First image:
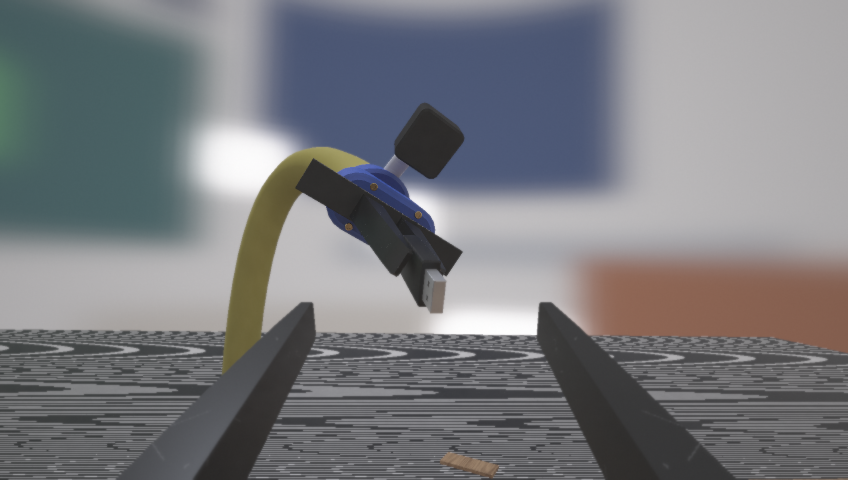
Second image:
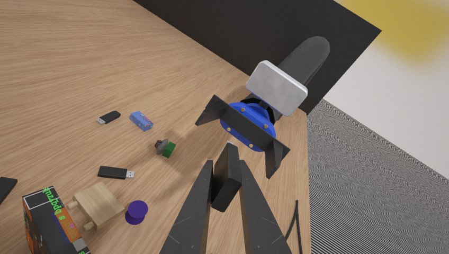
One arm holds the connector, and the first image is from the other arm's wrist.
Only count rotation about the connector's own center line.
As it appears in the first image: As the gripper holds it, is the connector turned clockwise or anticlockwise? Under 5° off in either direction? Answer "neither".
Anticlockwise

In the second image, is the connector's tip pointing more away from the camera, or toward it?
Away

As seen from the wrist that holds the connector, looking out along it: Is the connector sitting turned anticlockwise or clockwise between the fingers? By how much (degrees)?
28.5° clockwise
